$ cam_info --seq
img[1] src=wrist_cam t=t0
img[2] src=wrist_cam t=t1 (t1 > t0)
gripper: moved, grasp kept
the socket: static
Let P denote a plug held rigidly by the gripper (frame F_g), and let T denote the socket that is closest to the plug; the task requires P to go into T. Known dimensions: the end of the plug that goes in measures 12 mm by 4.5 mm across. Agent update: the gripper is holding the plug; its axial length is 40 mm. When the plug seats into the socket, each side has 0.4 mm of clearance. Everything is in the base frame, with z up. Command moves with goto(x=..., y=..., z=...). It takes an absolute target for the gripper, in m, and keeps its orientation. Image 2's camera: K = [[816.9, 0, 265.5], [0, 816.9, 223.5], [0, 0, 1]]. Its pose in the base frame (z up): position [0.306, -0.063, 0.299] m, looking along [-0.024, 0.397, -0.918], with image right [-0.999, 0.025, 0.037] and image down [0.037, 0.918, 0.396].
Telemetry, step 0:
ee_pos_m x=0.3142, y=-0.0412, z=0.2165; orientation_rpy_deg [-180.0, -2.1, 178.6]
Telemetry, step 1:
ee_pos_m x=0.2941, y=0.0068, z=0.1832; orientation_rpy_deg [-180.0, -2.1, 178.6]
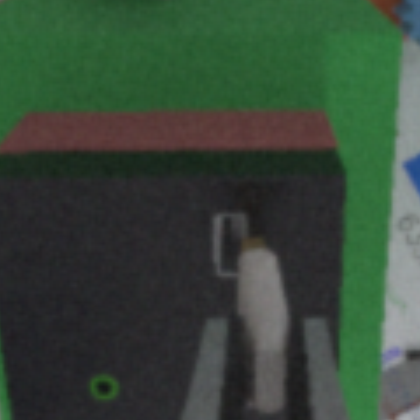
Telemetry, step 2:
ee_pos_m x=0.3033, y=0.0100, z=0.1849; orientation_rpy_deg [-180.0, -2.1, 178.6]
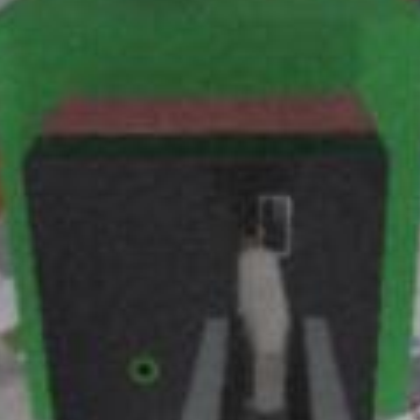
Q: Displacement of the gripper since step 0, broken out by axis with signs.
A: x=-0.0109, y=0.0512, z=-0.0316
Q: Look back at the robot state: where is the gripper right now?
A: x=0.3033, y=0.0100, z=0.1849
